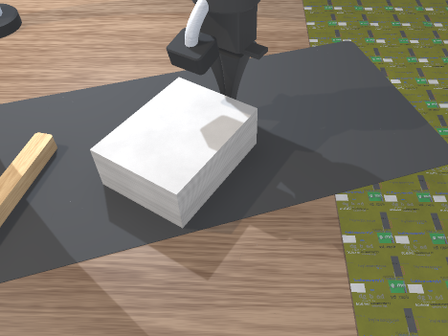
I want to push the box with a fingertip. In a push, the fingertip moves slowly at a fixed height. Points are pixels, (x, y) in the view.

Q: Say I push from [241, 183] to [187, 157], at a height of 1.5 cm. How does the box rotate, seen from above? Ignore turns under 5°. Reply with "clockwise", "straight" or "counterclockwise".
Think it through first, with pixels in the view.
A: In the view, it goes mostly left.
The center of mass is at [180, 146]. Projected to the push's height, it's at [181, 154].
The push's line passes through the center of mass.
Pushing left, through the center of mass, slides it with almost no turn.
Answer: straight
